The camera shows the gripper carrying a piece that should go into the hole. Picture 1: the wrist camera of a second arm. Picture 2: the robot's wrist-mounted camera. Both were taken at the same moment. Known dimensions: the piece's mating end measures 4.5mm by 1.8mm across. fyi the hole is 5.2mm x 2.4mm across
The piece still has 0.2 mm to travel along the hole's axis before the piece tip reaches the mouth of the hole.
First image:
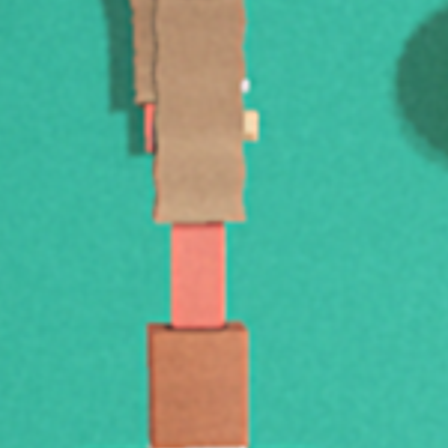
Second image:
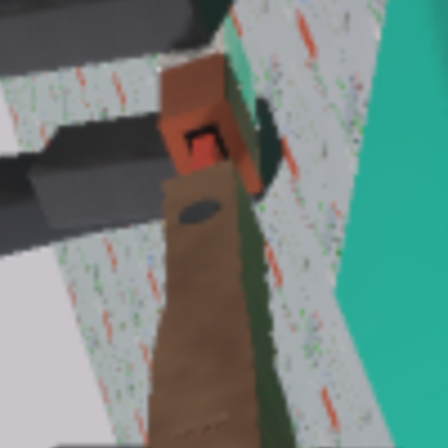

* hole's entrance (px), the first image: (196,327)
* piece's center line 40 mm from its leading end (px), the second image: (225,413)
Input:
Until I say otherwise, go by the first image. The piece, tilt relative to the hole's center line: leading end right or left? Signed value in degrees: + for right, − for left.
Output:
-0.6
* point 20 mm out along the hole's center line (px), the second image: (214,269)
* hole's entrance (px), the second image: (210,156)
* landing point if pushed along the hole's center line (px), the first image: (197,327)
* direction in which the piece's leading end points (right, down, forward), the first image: [0.00, 0.99, 0.16]
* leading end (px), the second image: (211,159)
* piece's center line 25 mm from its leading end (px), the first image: (197,45)
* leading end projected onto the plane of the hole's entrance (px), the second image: (211,158)
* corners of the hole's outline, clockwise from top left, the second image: (186,134), (214,125), (235,178), (207,188)
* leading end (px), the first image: (197,325)
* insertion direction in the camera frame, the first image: [0.02, 0.99, 0.16]
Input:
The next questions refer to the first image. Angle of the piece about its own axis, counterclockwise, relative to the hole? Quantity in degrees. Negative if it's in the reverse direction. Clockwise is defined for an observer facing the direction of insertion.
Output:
0.0
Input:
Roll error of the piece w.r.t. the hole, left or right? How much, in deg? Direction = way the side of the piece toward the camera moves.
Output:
0.0°
